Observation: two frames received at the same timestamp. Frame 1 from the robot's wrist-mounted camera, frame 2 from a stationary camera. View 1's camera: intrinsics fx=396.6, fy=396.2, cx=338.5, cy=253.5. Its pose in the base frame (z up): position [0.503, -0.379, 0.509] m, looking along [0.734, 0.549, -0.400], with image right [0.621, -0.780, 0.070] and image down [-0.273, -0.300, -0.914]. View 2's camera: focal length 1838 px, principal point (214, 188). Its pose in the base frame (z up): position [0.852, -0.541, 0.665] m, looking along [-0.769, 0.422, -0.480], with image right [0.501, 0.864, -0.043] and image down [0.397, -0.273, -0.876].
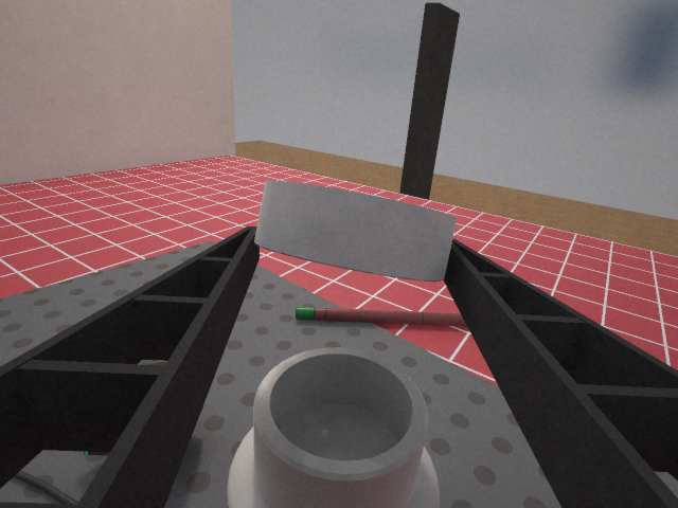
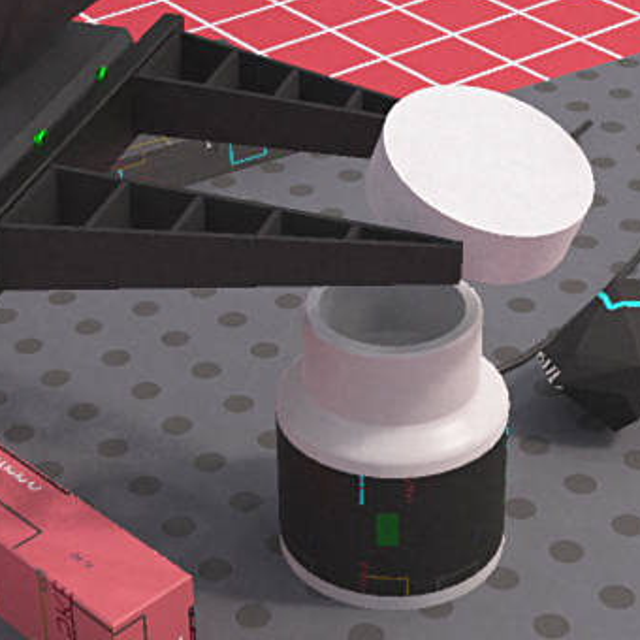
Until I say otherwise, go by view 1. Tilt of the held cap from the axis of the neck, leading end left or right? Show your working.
Leading end at (348, 259)
10 mm back along its center line: (356, 219)
If it were straight, that would be at (351, 221)
The difference has a component of 4.4 px right
At about 4.17 px/mm, that's 4.4 / 4.17 = 1.1 mm
Its top leans asin(1.1 / 10) = 6° that way, so its leading end points left
=> Left
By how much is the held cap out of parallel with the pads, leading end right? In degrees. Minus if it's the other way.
-8
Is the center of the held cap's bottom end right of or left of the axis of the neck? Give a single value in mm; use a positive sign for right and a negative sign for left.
-1.4
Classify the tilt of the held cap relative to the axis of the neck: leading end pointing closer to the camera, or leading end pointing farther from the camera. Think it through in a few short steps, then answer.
If it were straight, the held cap would be seen about 66° from end-on
It's seen about 86° from end-on
Its top leans 86 - 66 = 20° farther from the camera, so its leading end points closer to the camera
=> Closer
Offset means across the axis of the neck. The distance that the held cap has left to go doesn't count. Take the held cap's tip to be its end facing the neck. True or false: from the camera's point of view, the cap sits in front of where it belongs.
False
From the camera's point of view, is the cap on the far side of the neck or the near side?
The far side
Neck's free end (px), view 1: (341, 398)
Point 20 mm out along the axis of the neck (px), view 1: (348, 327)
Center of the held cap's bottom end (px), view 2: (467, 206)
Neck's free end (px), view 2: (391, 305)
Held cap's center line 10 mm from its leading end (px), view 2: (482, 173)
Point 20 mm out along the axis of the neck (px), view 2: (392, 229)
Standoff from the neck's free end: 28.3 mm
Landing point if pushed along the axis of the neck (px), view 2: (464, 317)
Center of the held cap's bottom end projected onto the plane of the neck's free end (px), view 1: (340, 353)
